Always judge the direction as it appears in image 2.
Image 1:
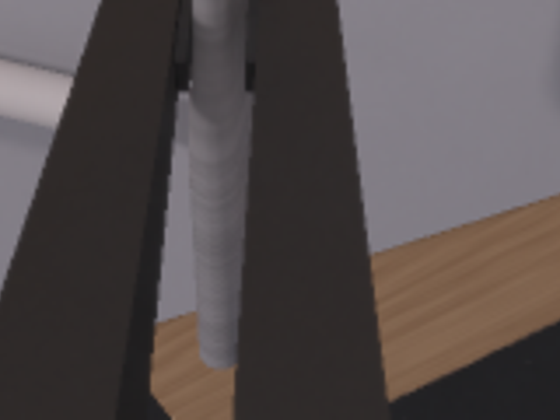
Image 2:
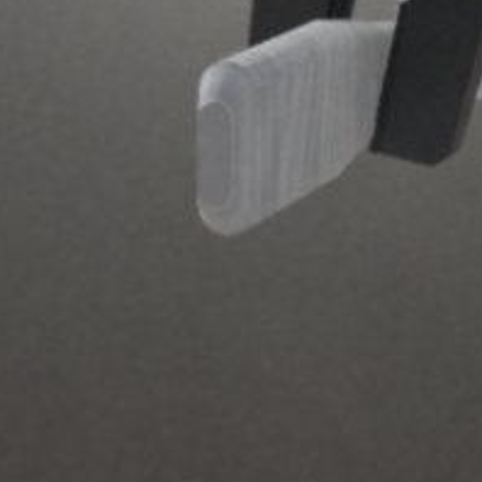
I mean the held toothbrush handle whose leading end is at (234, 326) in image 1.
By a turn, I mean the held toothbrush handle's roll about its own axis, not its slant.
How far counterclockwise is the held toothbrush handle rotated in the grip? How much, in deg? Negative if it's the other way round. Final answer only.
11
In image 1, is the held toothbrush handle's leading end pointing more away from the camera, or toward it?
Away
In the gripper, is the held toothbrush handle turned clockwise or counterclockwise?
Counterclockwise
